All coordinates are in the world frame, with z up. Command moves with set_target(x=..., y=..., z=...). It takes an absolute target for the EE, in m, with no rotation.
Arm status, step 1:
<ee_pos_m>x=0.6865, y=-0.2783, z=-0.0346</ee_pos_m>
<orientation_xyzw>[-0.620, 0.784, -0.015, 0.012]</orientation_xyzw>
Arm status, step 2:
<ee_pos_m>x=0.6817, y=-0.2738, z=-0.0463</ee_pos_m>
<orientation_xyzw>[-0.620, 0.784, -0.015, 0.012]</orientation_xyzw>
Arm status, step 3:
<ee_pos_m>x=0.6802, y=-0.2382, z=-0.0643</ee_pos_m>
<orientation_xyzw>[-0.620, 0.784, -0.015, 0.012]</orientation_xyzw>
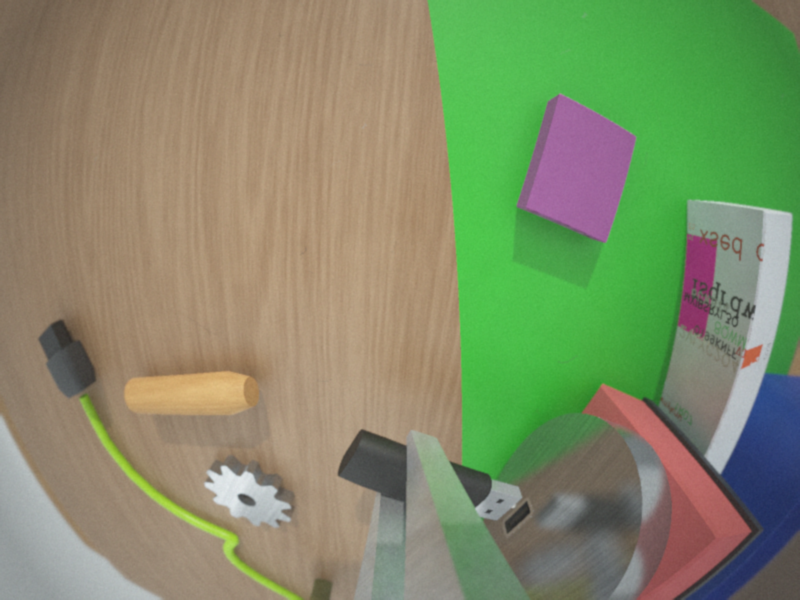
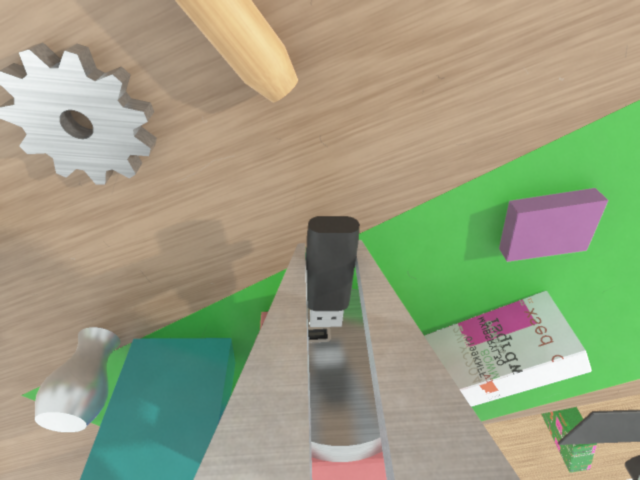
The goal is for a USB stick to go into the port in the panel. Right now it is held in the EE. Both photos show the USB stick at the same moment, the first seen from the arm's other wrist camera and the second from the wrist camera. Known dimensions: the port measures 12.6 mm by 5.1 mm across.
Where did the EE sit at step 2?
x=0.6817, y=-0.2738, z=-0.0463
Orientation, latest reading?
[-0.620, 0.784, -0.015, 0.012]
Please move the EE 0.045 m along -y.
set_target(x=0.6802, y=-0.2832, z=-0.0643)
